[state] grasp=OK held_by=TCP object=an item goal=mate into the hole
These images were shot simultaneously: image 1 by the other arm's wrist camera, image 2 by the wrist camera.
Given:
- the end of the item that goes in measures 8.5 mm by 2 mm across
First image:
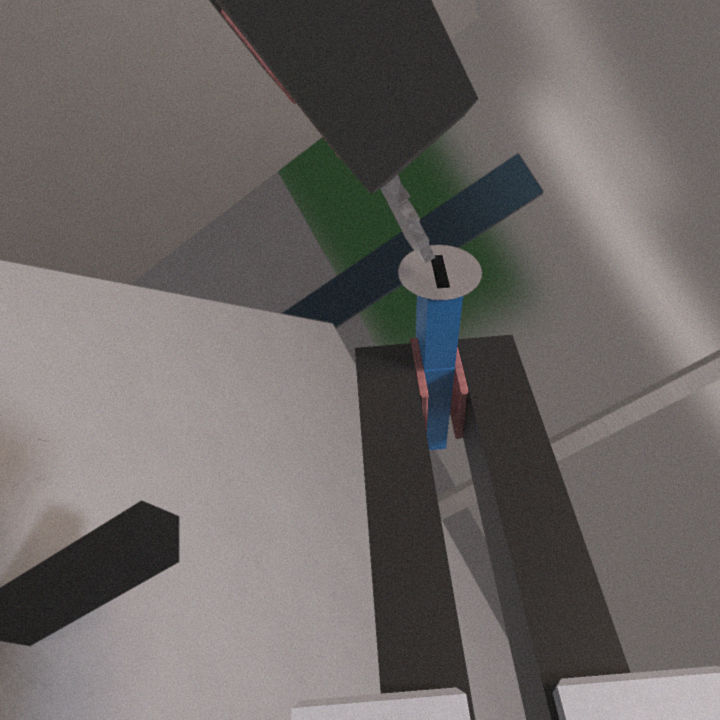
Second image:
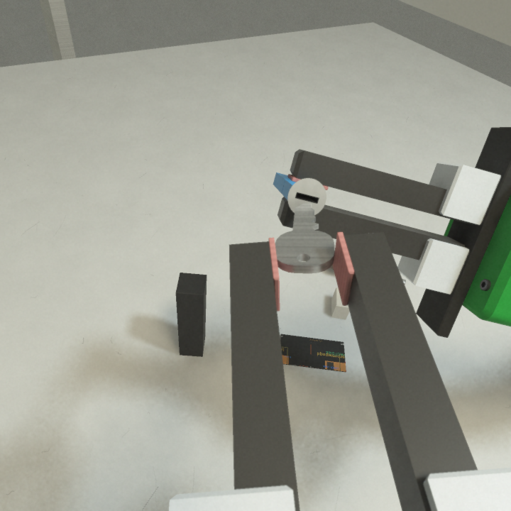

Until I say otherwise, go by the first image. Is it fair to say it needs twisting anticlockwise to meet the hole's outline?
No
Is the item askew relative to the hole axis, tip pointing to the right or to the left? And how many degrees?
24° right
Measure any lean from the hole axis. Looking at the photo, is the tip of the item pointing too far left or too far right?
It's pointing too far right.
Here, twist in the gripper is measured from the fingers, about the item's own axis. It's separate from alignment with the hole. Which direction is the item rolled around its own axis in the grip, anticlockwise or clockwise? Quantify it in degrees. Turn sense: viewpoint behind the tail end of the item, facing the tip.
2° anticlockwise
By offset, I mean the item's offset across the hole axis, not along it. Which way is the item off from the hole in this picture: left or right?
left
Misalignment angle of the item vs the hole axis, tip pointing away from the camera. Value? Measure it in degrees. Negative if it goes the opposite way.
-3
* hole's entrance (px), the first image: (439, 271)
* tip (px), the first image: (427, 257)
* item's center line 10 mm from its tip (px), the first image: (404, 210)
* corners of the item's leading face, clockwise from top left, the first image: (419, 258), (429, 251), (435, 257), (425, 263)
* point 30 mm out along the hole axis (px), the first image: (451, 100)
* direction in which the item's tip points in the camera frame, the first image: [0.45, 0.65, 0.62]
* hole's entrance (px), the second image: (307, 197)
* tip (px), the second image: (307, 205)
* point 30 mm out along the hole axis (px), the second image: (327, 214)
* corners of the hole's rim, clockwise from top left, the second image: (296, 192), (319, 197), (317, 203), (294, 198)
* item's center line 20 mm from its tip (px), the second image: (305, 237)
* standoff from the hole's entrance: 3 mm
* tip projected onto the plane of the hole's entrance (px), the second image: (305, 204)
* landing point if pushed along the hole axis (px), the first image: (426, 272)
